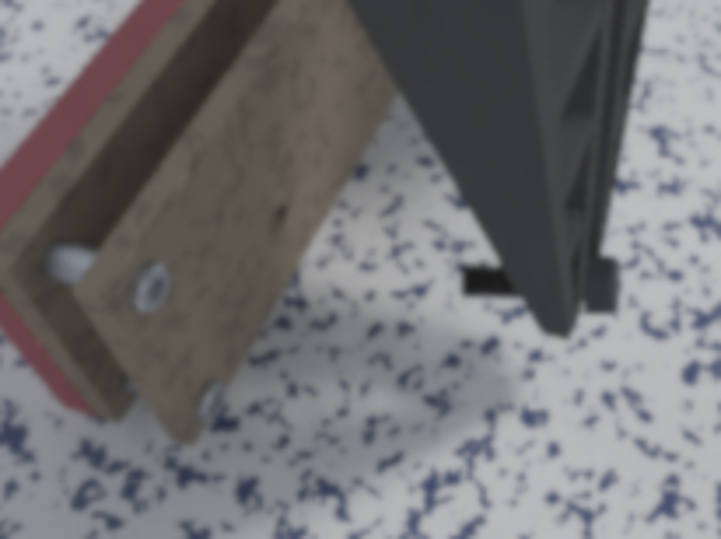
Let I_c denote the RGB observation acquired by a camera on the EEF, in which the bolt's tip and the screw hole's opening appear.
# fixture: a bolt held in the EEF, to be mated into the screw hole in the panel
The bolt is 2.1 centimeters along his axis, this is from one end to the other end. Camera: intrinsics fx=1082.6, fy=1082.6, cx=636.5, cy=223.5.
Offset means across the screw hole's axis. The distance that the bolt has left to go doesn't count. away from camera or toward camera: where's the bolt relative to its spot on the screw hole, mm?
toward camera, 12 mm
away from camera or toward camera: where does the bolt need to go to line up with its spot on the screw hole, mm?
away from camera, 12 mm
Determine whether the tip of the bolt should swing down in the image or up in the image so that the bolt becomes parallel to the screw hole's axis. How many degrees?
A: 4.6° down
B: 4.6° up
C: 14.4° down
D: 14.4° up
D
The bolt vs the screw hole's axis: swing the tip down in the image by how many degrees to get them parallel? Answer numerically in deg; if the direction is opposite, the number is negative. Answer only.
-14.4
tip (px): (464, 280)
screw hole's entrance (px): (280, 222)
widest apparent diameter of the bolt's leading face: 36 px
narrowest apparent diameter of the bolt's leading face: 9 px
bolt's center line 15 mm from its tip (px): (574, 284)
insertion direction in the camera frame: [-0.95, -0.28, 0.10]
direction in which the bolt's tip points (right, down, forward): [-1.00, -0.03, 0.09]
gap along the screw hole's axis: 32 mm
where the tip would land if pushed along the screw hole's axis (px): (245, 214)
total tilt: 14.5°
